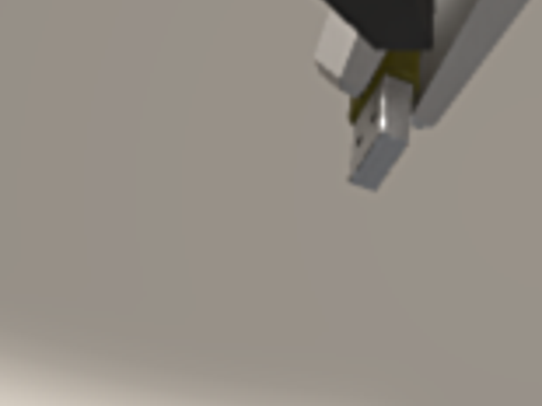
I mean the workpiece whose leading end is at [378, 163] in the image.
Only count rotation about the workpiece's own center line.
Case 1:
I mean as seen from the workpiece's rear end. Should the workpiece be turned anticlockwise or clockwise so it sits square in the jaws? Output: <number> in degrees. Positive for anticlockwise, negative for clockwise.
9
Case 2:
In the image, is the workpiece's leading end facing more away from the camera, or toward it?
Toward
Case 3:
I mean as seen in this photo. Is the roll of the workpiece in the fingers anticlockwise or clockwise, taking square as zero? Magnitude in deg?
9° anticlockwise
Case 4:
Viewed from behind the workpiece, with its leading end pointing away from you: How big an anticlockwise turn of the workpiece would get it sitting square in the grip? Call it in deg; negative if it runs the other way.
9
